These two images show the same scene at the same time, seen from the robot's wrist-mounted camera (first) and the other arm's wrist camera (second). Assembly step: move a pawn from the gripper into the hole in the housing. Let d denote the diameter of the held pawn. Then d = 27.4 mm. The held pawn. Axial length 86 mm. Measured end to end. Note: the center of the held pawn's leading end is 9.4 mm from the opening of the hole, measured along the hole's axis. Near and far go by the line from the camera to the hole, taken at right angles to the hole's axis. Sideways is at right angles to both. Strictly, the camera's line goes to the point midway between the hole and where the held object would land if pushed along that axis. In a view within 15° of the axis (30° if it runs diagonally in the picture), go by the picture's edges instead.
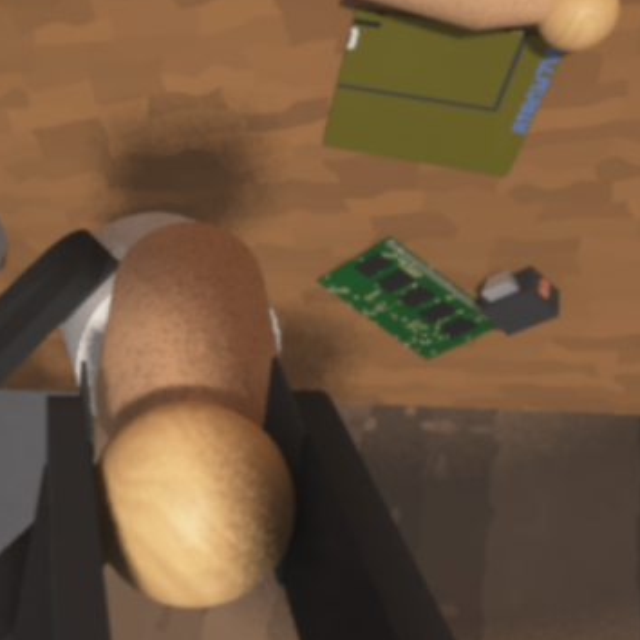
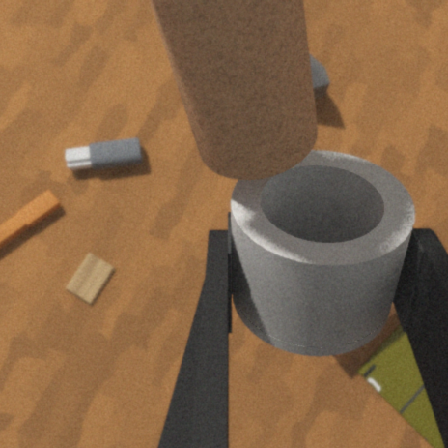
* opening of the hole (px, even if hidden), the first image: (178, 359)
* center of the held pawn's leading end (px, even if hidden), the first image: (187, 293)
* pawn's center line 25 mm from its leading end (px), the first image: (188, 346)
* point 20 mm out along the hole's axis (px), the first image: (203, 407)
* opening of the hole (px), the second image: (321, 201)
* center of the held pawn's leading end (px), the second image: (257, 138)
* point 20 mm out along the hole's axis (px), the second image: (331, 123)
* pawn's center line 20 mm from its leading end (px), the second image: (241, 63)
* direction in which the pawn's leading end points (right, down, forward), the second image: [0.20, 0.63, 0.75]
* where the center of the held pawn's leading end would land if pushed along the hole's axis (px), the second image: (256, 172)
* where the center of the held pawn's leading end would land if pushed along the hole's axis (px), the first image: (176, 274)
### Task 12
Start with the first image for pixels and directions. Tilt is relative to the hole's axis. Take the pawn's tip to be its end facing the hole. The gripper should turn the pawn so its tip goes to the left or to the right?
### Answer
So the tip goes to the left.
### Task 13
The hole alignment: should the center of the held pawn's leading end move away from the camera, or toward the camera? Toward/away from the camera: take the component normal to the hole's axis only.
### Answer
away
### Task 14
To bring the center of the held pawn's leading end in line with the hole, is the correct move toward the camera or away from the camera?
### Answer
away
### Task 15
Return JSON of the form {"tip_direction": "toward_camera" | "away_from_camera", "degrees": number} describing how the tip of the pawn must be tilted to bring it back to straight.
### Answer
{"tip_direction": "toward_camera", "degrees": 9}
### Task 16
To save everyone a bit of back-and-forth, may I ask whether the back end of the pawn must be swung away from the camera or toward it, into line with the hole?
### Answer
Away
